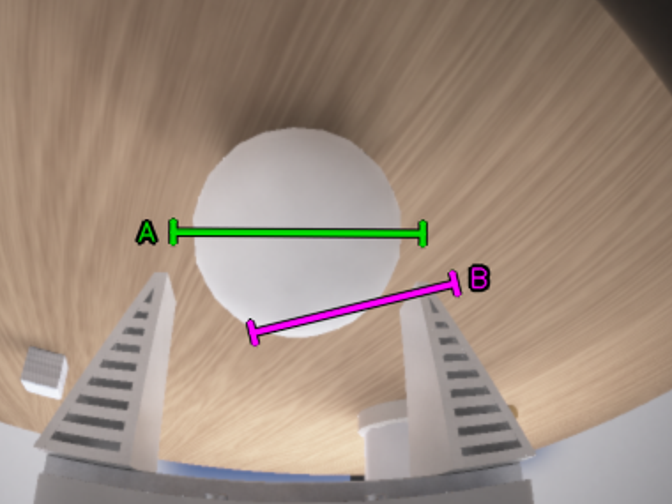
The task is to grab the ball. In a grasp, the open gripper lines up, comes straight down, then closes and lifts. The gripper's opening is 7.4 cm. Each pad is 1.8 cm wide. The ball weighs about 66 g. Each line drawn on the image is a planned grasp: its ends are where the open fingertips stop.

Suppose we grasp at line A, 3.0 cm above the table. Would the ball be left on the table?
No
